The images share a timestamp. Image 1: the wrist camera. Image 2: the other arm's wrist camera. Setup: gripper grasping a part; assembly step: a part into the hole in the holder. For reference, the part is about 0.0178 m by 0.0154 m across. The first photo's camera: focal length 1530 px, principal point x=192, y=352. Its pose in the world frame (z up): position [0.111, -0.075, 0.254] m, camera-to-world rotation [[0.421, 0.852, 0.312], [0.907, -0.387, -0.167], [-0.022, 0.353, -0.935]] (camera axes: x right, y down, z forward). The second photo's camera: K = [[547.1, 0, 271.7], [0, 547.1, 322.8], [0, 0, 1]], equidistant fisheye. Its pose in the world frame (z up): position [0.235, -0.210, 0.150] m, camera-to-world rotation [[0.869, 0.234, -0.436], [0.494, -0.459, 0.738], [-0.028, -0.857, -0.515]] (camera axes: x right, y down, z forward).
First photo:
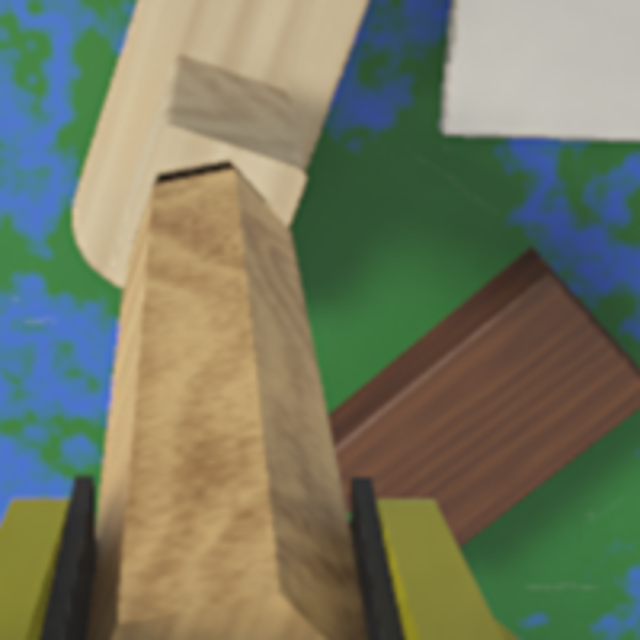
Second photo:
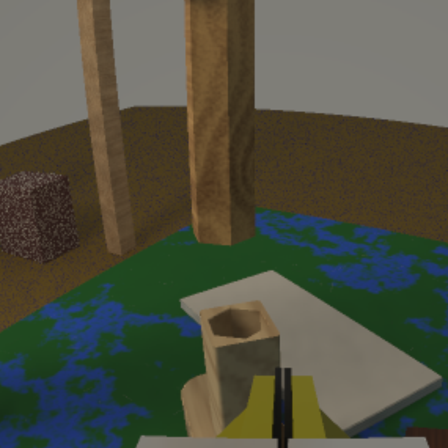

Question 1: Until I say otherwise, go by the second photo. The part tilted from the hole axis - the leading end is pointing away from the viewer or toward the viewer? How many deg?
0.6° away
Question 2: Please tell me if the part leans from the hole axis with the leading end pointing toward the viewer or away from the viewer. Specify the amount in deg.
0.6° away
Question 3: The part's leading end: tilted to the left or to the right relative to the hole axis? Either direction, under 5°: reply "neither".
neither
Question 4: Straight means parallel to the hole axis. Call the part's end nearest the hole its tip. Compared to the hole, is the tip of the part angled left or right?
Left.
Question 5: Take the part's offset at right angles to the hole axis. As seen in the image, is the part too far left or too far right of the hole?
Too far left
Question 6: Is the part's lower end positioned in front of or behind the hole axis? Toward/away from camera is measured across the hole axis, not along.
Behind
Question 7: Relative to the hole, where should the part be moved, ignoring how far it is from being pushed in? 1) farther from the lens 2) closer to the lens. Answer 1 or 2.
2
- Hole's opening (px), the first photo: x=206, y=227
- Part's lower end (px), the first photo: x=208, y=245
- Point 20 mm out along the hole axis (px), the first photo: x=204, y=277
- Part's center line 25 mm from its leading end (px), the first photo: x=211, y=329
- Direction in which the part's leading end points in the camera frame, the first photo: [0.00, -0.38, 0.93]
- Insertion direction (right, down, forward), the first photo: [0.02, -0.35, 0.94]
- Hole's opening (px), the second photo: x=237, y=322
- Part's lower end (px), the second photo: x=223, y=233
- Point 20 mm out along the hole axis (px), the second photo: x=233, y=258
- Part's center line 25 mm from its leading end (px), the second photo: x=221, y=144
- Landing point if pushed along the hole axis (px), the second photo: x=229, y=314
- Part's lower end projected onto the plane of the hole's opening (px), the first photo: x=210, y=185
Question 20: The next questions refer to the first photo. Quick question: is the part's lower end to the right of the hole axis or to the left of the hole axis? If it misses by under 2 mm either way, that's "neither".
neither
